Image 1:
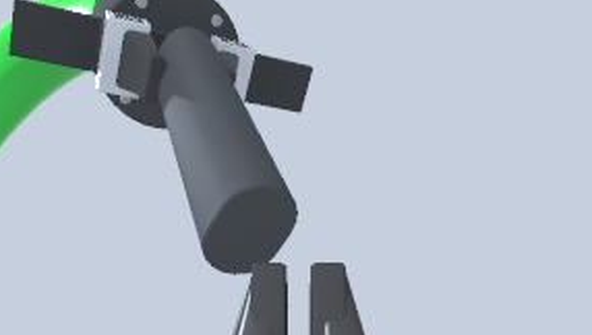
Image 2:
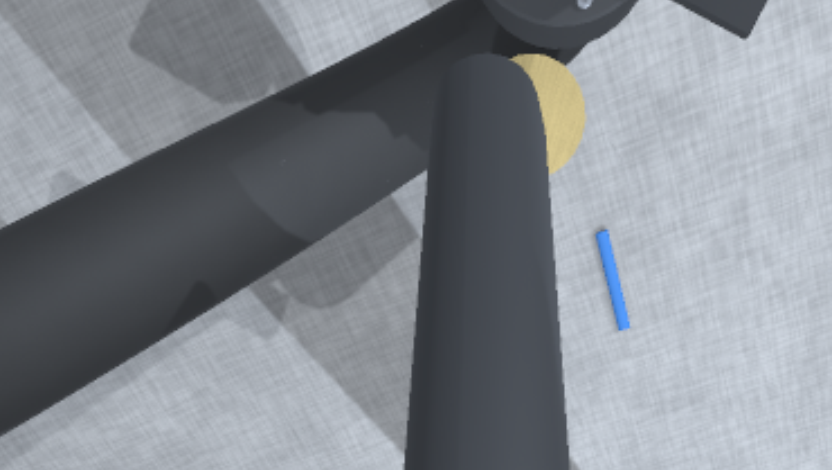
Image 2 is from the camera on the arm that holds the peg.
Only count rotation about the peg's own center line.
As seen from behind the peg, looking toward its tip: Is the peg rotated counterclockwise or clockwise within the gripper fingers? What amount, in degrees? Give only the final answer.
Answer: counterclockwise, 15°

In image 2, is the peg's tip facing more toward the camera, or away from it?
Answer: away

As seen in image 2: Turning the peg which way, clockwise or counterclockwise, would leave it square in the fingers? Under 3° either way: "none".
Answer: clockwise

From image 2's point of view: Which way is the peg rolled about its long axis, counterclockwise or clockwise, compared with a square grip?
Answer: counterclockwise

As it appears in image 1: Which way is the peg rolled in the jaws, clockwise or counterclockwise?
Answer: clockwise
